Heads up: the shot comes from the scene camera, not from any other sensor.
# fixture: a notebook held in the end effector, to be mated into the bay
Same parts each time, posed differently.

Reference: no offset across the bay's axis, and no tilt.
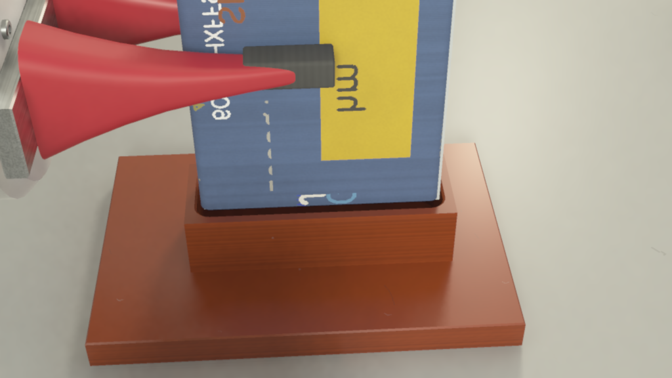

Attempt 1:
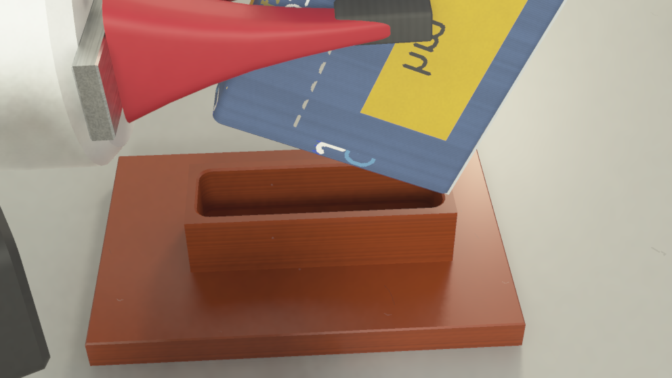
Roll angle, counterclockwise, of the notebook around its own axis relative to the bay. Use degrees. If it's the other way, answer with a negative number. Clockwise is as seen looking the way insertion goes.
-2
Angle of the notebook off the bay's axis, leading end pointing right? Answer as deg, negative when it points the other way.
-23
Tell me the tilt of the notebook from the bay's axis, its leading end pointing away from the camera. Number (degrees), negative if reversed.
-2
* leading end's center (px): x=333, y=141
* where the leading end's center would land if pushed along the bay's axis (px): x=333, y=203
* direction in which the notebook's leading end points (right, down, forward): [-0.38, 0.73, 0.56]

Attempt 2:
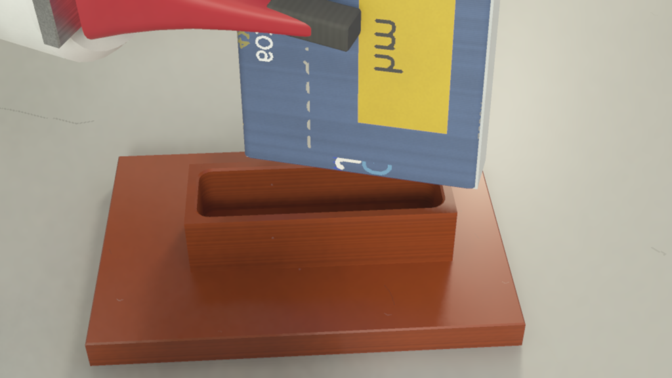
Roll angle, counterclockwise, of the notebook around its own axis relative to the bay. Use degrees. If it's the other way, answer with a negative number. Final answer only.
-19
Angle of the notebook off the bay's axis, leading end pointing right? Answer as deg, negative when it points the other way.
0
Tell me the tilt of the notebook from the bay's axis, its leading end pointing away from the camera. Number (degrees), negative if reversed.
-7
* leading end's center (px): x=363, y=157
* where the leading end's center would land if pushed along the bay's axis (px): x=363, y=180
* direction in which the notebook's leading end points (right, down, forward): [0.01, 0.84, 0.54]

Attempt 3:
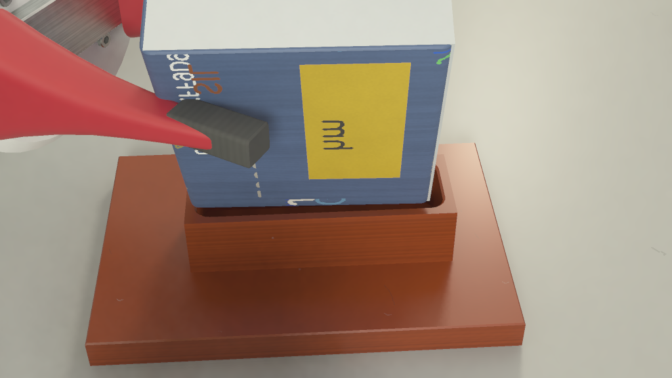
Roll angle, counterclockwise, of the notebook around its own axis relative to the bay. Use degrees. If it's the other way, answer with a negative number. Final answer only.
-3
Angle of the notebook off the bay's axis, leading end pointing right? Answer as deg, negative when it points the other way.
1
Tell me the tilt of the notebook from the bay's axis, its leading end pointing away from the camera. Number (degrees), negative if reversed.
23
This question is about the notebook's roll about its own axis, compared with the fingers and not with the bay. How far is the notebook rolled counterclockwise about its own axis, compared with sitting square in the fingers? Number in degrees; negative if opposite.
31
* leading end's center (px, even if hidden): x=309, y=178
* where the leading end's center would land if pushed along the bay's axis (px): x=310, y=189
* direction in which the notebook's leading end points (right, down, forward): [0.01, 0.45, 0.89]
